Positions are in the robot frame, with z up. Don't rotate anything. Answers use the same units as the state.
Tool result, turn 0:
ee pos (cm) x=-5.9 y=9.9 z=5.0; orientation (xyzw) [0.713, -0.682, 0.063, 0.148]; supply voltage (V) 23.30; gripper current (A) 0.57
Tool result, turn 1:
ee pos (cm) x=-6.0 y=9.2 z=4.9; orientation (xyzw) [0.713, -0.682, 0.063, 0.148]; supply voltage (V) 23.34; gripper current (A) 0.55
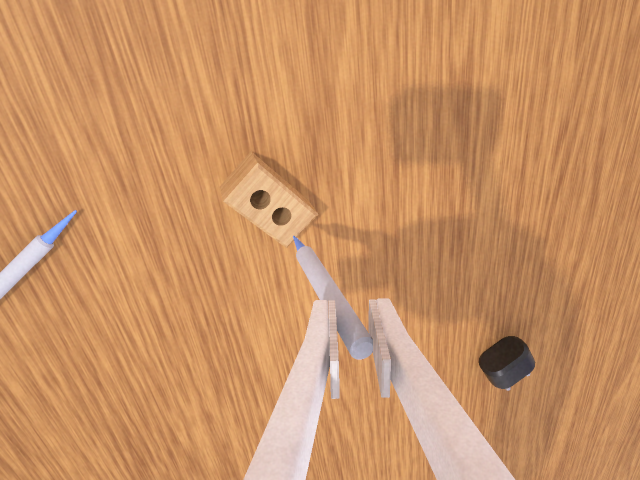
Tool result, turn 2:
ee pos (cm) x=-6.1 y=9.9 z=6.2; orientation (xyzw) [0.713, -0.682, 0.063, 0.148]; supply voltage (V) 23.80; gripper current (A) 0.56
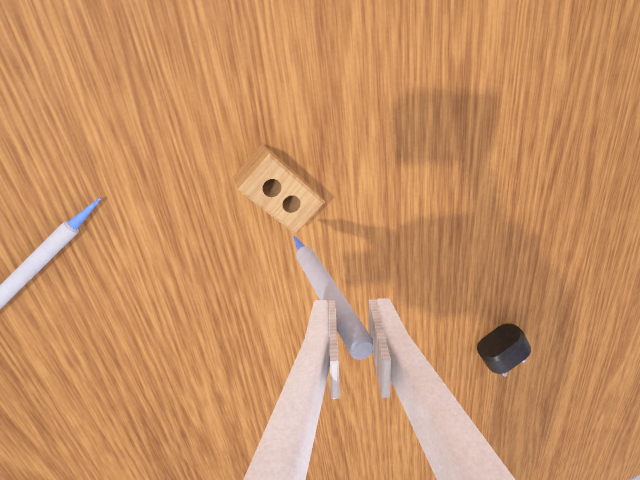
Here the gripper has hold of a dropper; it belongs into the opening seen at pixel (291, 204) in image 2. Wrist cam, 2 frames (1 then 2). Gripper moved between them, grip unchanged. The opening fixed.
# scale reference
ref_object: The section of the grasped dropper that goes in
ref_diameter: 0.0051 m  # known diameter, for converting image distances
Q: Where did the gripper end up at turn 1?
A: x=-6.0 y=9.2 z=4.9
